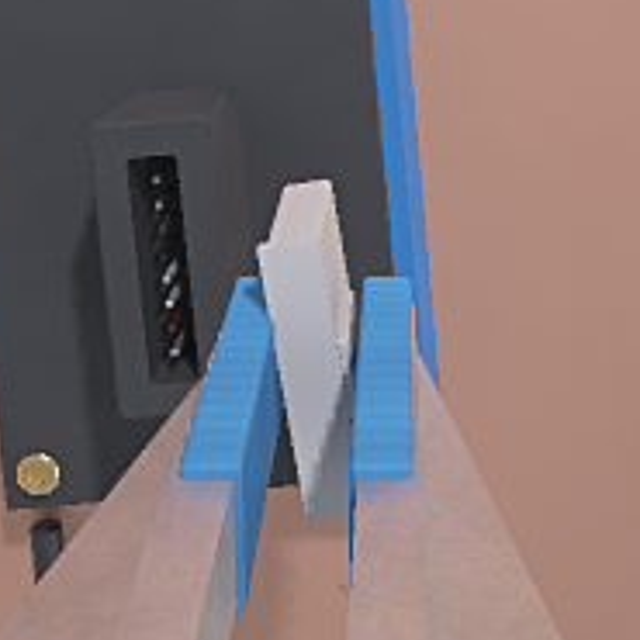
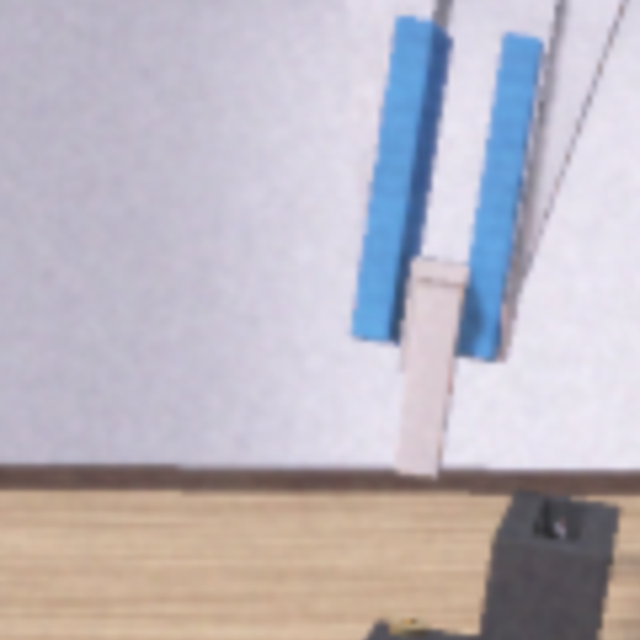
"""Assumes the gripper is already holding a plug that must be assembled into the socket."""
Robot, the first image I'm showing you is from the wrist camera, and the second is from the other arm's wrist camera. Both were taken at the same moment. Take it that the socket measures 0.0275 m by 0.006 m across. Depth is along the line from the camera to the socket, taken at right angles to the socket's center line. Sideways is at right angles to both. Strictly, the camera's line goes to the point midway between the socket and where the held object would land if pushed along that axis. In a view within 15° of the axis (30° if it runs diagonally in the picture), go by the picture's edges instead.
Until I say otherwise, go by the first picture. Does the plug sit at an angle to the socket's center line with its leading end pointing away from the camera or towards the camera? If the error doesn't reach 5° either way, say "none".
none

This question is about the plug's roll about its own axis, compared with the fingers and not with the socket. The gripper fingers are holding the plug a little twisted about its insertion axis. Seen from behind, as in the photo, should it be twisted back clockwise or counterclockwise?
Clockwise
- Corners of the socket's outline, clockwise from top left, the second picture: (544, 497), (589, 505), (578, 542), (529, 534)
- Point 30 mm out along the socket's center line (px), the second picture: (598, 279)
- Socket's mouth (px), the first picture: (163, 270)
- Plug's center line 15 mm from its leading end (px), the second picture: (435, 346)
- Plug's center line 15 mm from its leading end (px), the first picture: (319, 343)
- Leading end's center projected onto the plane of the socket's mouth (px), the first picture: (328, 285)
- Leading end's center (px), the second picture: (418, 464)

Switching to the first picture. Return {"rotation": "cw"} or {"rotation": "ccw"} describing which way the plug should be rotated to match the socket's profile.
{"rotation": "cw"}

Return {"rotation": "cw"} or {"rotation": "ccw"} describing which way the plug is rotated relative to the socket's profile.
{"rotation": "ccw"}
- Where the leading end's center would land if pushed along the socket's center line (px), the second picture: (415, 490)

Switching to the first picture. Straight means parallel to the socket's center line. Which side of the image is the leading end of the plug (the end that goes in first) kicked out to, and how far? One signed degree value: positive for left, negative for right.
2°

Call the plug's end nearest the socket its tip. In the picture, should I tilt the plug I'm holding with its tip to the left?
No

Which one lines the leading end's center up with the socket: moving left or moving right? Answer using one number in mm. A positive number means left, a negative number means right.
19

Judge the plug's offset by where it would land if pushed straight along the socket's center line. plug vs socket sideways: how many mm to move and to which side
19 mm, left
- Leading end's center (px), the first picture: (326, 293)
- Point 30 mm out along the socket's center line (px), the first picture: (108, 356)
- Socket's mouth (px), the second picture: (560, 519)
